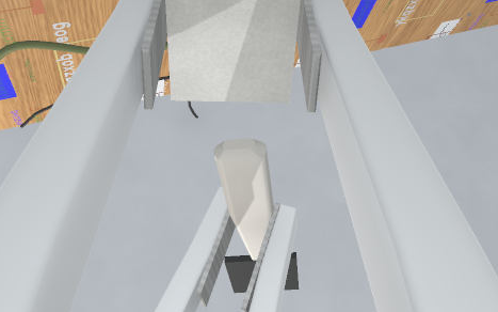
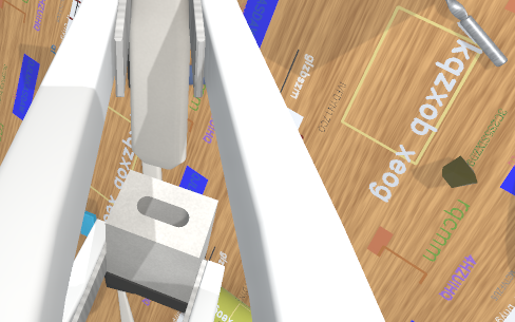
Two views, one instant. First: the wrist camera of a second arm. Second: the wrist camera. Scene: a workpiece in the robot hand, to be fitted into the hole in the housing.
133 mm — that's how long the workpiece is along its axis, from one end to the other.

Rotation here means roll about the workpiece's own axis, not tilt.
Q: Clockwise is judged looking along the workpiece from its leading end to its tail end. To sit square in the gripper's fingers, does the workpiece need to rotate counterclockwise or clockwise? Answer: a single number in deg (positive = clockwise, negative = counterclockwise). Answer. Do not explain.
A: 21

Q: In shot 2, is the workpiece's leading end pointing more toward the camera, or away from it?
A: Away

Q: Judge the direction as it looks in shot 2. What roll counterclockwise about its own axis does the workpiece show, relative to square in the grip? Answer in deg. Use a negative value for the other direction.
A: -21

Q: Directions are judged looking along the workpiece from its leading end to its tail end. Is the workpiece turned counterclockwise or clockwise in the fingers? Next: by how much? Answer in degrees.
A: 21° counterclockwise
